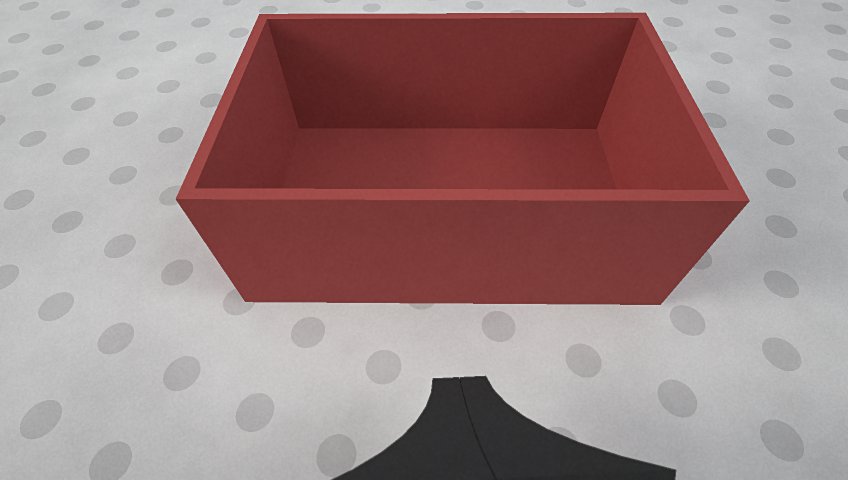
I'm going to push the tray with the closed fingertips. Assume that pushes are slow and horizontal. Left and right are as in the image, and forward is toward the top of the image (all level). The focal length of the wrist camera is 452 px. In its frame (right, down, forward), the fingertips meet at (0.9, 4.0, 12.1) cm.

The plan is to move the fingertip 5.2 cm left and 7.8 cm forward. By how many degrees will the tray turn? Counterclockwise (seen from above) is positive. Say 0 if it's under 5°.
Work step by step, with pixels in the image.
The push goes from (459, 390) to (309, 180).
In the image, it goes mostly up.
The center of mass is at (450, 166). Projected to the push's height, it's at (451, 153).
The push's line passes left of the center of mass.
Pushing up, left of the center of mass, turns it clockwise.
Answer: -22

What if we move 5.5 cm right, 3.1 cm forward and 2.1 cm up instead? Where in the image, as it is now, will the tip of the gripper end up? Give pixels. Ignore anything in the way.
(660, 250)
